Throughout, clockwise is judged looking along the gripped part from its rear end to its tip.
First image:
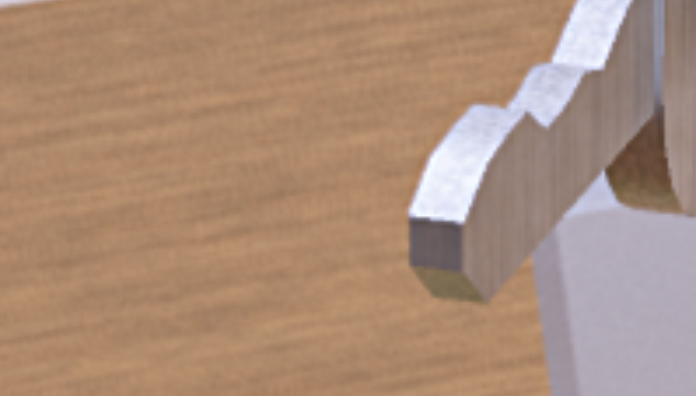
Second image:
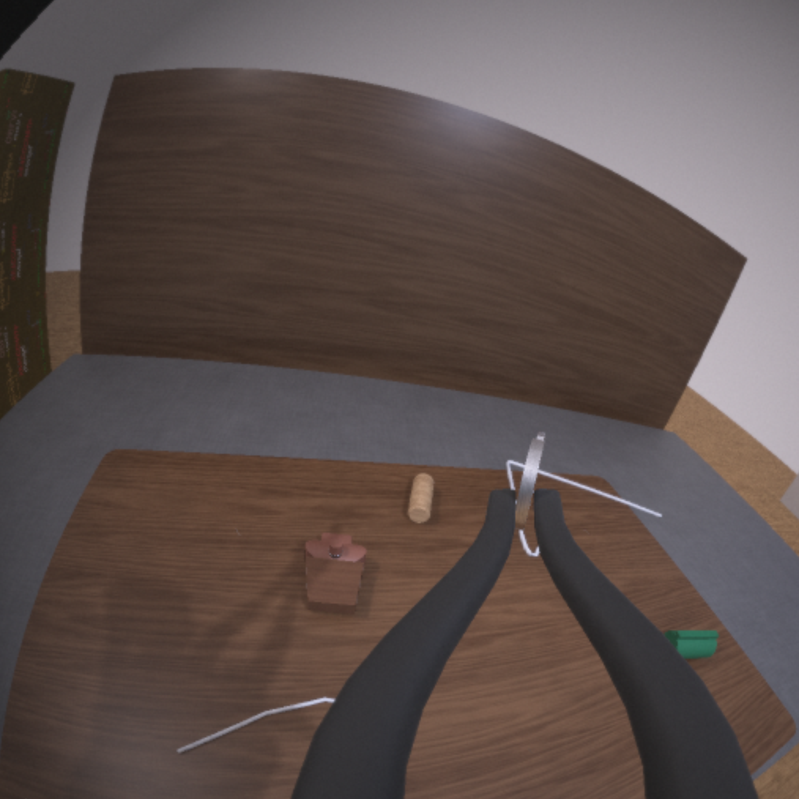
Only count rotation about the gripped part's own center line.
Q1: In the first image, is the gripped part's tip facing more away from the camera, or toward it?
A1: toward

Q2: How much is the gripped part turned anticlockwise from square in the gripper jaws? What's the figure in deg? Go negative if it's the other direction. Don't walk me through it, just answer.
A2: -11
